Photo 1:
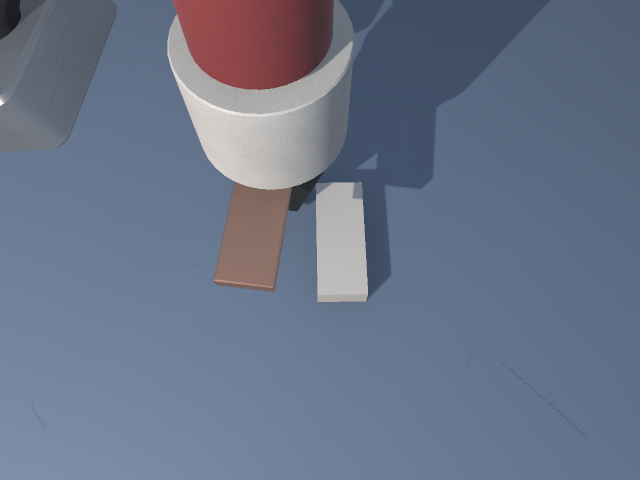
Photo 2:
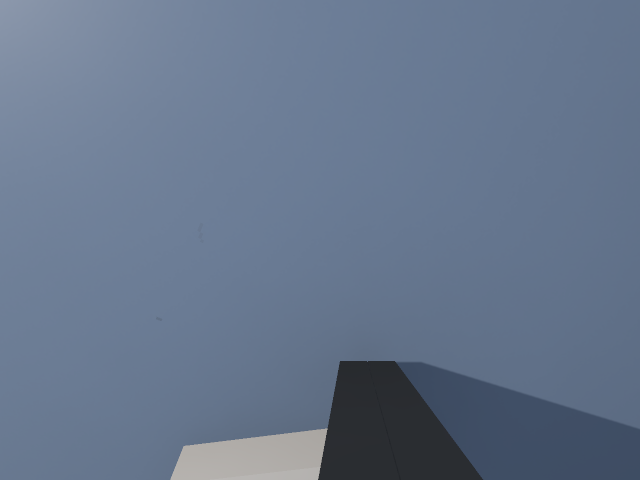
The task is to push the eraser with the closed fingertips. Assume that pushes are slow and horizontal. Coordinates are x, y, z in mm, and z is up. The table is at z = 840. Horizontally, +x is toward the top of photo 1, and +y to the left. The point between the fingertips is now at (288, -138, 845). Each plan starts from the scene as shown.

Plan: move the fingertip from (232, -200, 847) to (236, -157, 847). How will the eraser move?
It slides, and turns clockwise by about 40° (seen from above).

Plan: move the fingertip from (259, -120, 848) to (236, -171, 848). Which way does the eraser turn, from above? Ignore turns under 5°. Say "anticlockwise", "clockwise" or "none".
anticlockwise

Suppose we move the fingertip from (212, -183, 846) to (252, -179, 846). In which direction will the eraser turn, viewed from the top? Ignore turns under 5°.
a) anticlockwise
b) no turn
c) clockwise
a

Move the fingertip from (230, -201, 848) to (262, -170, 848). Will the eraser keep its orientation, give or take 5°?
No.

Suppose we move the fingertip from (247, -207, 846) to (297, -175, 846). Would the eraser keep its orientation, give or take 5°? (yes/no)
no

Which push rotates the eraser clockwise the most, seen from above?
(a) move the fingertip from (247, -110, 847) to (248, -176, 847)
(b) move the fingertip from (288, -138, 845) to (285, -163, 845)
(b)

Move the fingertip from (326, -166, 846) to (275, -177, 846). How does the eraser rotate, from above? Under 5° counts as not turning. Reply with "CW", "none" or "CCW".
CW

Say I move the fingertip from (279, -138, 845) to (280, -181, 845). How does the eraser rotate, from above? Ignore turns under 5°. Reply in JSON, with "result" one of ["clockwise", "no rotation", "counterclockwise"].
{"result": "clockwise"}

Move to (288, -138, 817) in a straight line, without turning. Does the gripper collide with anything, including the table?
Yes.

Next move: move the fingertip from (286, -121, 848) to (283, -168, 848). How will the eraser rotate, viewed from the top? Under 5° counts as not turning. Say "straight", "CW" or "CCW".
CW

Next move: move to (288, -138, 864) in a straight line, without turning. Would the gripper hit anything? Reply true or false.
false

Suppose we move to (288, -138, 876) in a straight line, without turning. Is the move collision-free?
Yes.
